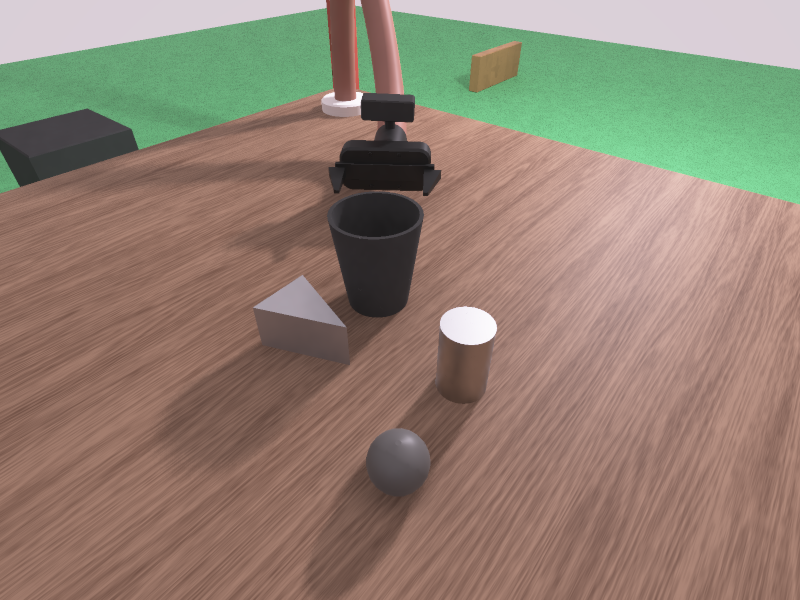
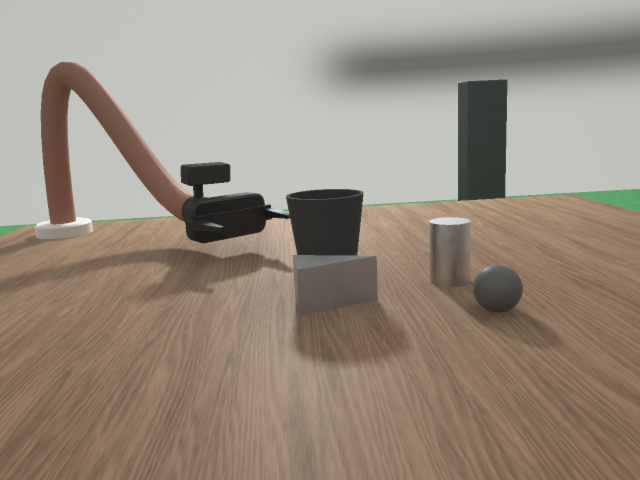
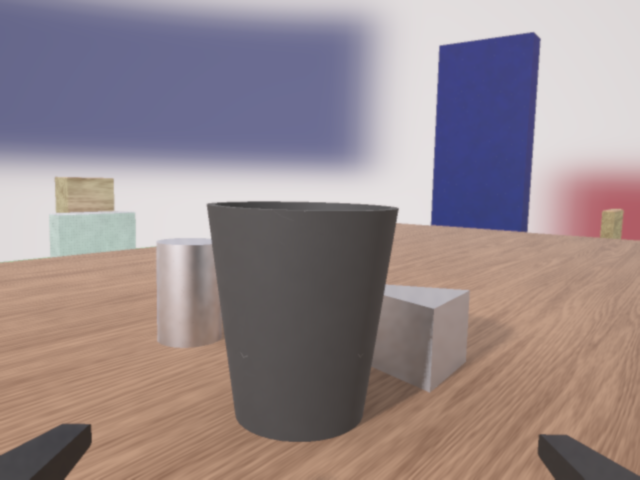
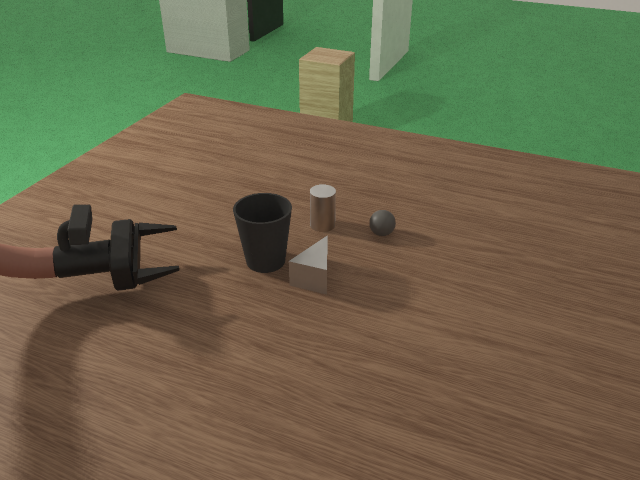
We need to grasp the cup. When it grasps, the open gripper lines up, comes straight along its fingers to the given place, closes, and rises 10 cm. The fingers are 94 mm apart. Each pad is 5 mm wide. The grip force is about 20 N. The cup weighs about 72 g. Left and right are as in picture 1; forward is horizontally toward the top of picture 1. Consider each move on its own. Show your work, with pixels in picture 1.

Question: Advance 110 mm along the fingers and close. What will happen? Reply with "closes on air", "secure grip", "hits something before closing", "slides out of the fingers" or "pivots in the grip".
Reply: Open fingertips: (320, 245) and (420, 248)
Their height above the table: 50 mm
Way in: clear.
The fingers overlap it by 23 mm from their tips.
Width at the pads: 64 mm
Once gripped, the pads press on it about 20° from head-on.
Weight: about 72 g
Center of mass: (377, 261)
The pads can hold that.
Answer: secure grip

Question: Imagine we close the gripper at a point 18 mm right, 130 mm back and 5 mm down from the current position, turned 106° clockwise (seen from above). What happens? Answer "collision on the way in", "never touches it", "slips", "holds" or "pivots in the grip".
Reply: Open fingertips: (377, 294) and (412, 238)
Their height above the table: 45 mm
Way in: a finger hits the steel cylinder at (481, 325).
Answer: collision on the way in

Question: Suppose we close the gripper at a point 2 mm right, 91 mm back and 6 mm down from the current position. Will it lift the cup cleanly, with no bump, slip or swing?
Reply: Open fingertips: (331, 240) and (427, 243)
Their height above the table: 44 mm
Way in: clear.
The fingers overlap it by 3 mm from their tips.
They only catch its edge, so the first finger pushes it aside.
Answer: No
